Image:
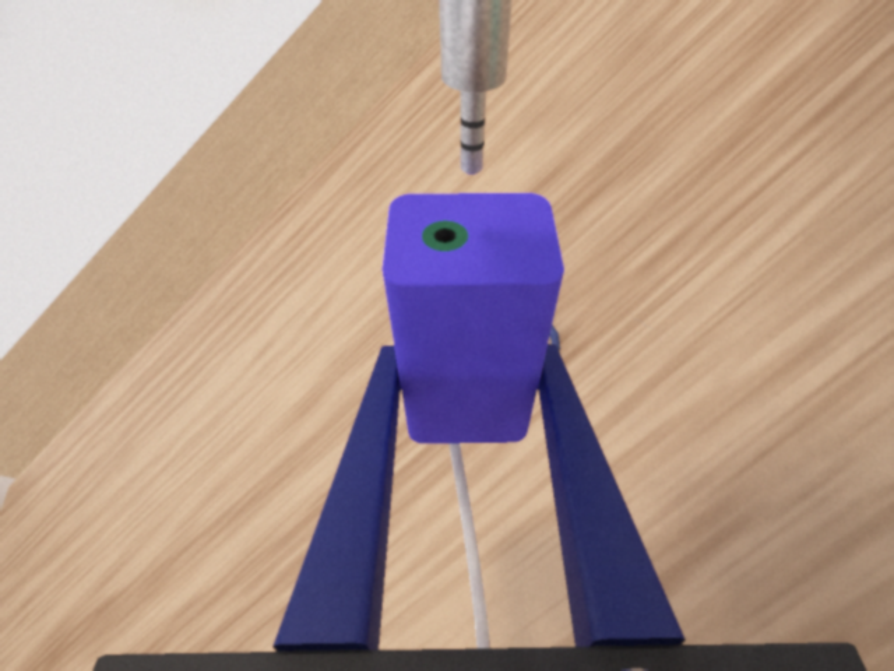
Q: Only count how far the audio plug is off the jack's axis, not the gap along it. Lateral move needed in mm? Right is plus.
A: -4.2 mm
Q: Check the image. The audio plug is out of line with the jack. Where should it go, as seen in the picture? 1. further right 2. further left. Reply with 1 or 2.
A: 2
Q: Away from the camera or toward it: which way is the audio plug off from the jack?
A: away
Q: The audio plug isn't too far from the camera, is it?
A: Yes, it is.
